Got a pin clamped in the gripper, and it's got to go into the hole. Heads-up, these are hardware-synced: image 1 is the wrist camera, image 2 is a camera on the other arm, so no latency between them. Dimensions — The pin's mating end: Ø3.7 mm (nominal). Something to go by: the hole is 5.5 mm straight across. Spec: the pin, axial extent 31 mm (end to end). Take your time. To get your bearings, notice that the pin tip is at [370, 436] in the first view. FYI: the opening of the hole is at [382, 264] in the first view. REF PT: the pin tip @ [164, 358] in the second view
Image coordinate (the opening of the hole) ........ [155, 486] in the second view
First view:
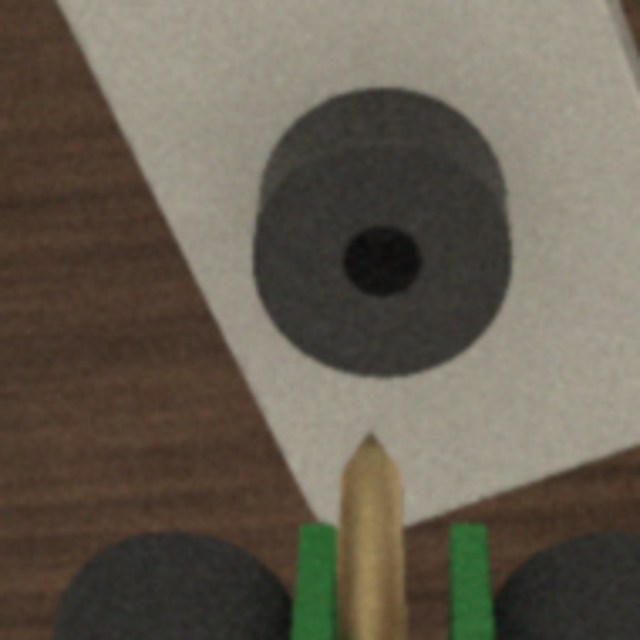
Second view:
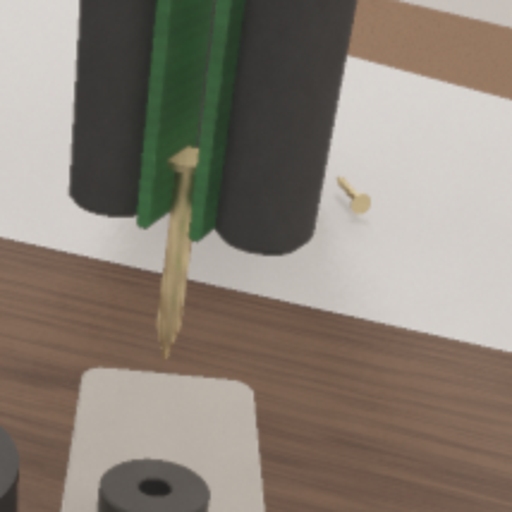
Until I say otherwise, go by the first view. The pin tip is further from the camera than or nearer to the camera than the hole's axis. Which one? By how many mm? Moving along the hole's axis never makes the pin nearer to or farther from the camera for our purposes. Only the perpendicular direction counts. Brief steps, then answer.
The first view: tip at [370, 436], hole at [382, 264]
The second view: tip at [164, 358], hole at [155, 486]
Let g be the gap along the axis, d the offset away from the first view's camera, and s the offset to the right in the first view
s ≈ -0.6 mm
In the first view it looks 10.7 mm out along the axis: 0.41 g + 0.91 d = 10.7
In the second view it looks 19.9 mm out along the axis: 0.85 g - 0.5 d - 0.19 s = 19.9
Solving: g = 23.9 mm, d = 1.0 mm
Answer: 1.0 mm further
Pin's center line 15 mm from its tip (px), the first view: [371, 562]
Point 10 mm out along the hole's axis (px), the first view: [381, 324]
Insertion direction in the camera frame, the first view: [0.01, -0.53, 0.85]
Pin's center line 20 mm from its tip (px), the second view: [180, 234]
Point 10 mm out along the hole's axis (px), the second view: [161, 435]
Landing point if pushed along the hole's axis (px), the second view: [149, 488]
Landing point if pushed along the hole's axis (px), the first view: [373, 277]
